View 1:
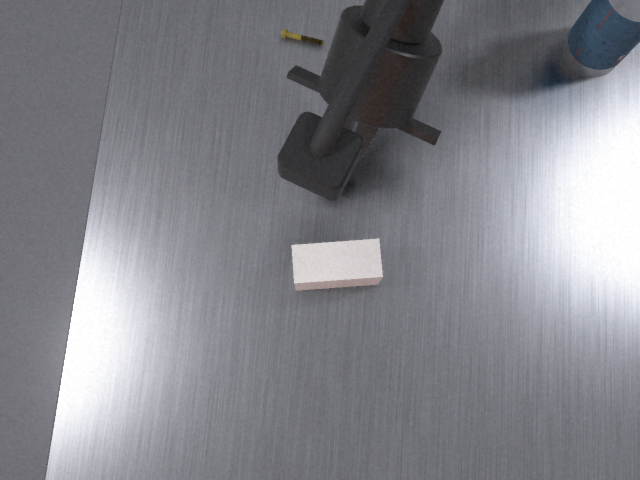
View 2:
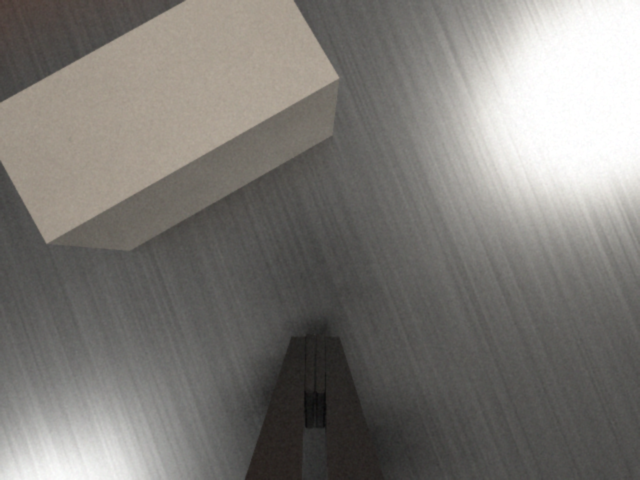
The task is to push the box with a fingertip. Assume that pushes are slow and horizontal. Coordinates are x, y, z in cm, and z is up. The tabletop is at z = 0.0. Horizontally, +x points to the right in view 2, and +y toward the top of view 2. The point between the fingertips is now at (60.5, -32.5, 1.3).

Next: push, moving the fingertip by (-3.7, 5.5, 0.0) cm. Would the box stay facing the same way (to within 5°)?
No

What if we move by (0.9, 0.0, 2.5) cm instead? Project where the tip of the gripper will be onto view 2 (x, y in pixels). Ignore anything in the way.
(360, 374)
